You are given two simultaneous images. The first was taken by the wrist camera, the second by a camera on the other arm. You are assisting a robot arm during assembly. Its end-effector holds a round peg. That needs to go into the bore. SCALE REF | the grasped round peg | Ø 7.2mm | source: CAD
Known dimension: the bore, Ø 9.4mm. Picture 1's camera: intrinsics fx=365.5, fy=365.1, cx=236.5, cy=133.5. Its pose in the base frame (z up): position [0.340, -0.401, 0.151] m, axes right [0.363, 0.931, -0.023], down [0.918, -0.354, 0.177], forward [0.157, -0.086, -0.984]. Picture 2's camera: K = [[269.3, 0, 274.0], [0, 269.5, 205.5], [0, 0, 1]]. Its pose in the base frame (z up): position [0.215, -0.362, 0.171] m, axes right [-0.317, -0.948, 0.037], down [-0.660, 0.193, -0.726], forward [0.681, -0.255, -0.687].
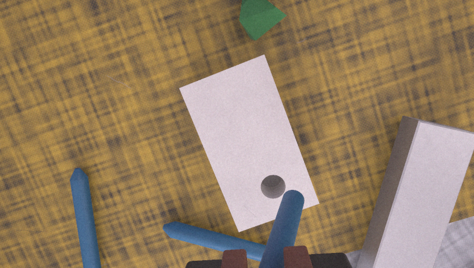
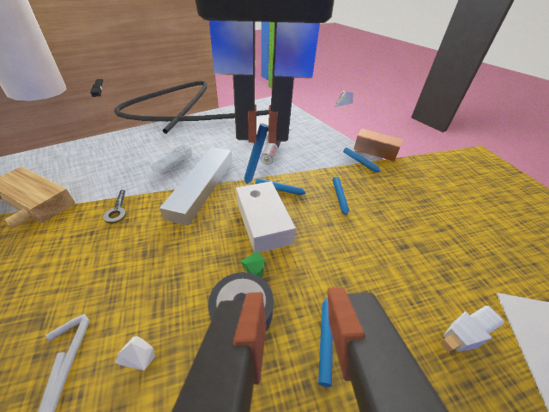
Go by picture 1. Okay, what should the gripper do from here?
Swing the round peg's back end 18 deg to the right and 6 deg nearer to the camera, pivoting on its tip. Shift the round peg 7.0 mm to the left. Then guide it straight in.
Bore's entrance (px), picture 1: (273, 186)
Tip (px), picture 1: (295, 192)
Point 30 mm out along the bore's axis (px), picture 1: (280, 219)
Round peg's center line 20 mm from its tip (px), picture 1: (285, 227)
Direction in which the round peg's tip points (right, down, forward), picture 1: [0.29, -0.36, 0.89]
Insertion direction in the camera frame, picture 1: [0.02, -0.18, 0.98]
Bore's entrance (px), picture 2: (255, 193)
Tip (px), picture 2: (246, 183)
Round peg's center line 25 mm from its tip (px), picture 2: (255, 156)
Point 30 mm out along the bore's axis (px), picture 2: (254, 164)
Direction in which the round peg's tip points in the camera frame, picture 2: [-0.31, 0.80, 0.51]
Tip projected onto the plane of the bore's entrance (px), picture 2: (247, 194)
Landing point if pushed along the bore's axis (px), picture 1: (291, 181)
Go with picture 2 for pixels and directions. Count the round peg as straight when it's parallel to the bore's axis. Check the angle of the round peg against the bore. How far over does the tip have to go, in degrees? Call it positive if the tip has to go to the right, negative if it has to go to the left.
+17°
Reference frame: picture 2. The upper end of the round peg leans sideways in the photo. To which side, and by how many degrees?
Right, 17°
